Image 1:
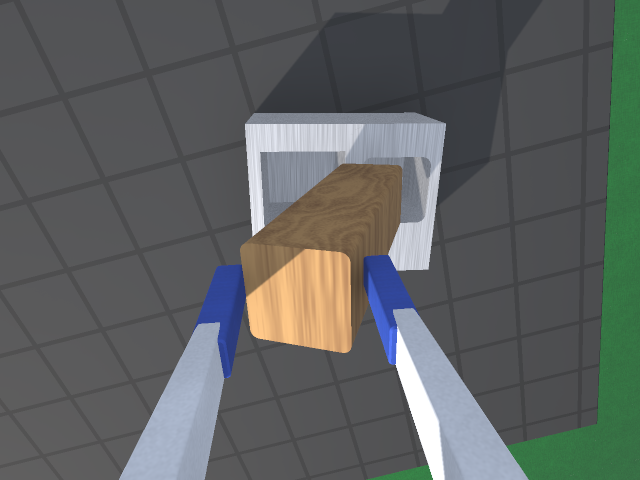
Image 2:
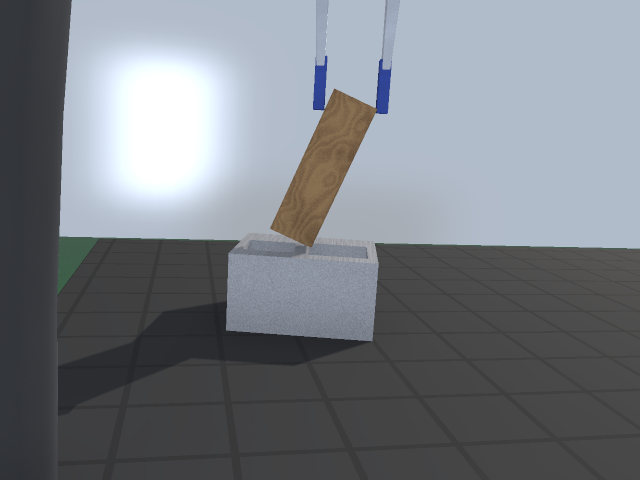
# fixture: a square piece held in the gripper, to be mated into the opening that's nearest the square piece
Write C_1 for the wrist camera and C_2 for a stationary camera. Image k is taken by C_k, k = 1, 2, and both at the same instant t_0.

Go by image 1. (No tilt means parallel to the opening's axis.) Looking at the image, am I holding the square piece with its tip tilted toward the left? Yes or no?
No
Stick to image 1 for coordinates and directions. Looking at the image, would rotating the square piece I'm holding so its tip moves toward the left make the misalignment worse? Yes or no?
No
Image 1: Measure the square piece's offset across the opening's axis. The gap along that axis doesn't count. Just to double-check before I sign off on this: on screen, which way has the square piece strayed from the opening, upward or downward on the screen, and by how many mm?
Upward, 1.1 mm
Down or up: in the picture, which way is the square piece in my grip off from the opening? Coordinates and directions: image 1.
up
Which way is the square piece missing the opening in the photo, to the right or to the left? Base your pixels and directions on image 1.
It's missing it to the left.
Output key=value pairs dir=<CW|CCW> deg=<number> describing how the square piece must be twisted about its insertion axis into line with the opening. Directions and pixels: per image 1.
dir=CW deg=2
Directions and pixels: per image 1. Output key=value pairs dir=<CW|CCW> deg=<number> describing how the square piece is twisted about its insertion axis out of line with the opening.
dir=CCW deg=2
